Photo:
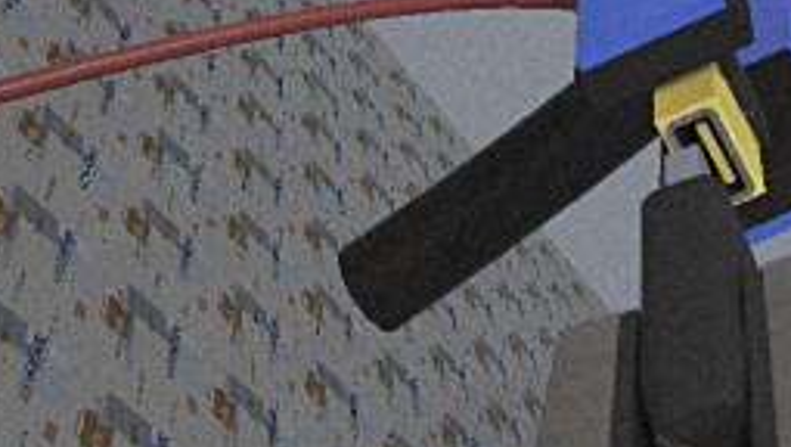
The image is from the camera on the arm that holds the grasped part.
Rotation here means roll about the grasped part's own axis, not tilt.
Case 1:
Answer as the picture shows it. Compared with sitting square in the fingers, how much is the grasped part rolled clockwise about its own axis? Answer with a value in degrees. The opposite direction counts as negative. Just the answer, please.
-0.1
